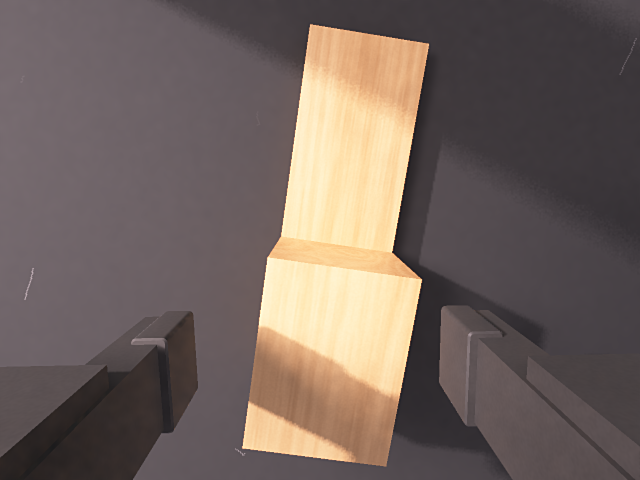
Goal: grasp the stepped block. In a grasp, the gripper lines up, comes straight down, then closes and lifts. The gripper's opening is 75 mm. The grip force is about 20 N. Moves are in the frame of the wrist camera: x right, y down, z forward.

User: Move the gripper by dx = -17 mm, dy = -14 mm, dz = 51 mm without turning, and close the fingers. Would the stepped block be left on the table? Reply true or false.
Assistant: true

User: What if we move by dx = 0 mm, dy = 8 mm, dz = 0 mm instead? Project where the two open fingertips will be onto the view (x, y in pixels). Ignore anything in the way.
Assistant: (196, 378) and (439, 373)

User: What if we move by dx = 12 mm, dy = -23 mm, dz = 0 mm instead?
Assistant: (235, 276) and (478, 271)

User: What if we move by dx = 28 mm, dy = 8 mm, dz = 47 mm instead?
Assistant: (295, 338) and (470, 334)

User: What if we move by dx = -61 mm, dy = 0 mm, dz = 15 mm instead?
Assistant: (33, 338) and (251, 334)

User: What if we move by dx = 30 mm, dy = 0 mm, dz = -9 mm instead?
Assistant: (291, 359) and (553, 354)

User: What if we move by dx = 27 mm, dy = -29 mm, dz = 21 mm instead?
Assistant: (289, 254) and (496, 250)

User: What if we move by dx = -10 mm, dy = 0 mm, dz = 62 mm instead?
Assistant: (216, 313) and (376, 309)

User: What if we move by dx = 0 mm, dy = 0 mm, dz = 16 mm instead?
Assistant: (210, 338) and (426, 333)
